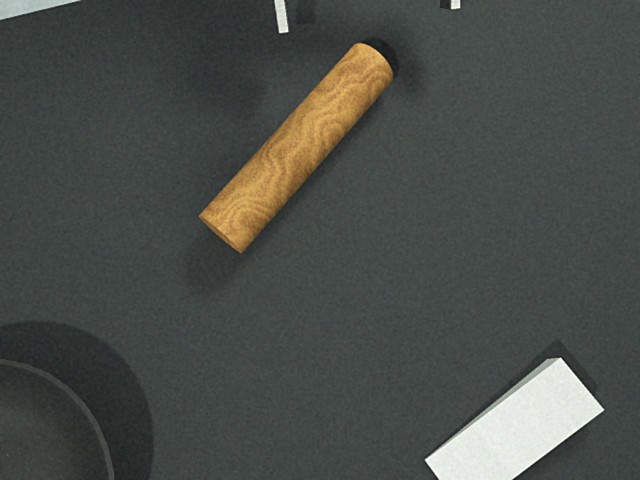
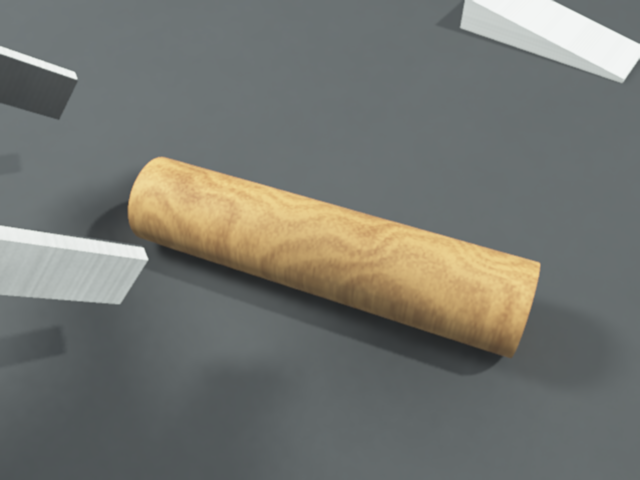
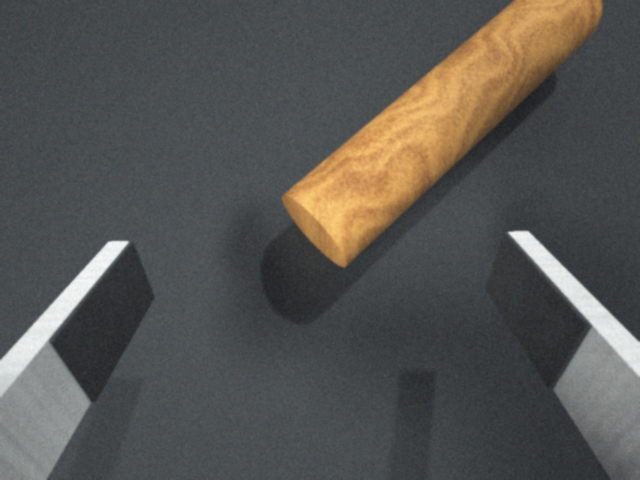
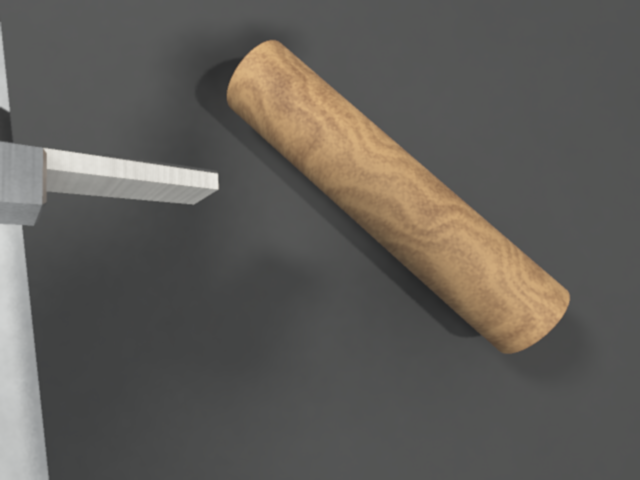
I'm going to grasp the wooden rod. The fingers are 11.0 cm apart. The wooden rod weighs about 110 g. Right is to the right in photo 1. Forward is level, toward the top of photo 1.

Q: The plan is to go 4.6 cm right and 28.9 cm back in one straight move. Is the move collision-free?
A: No
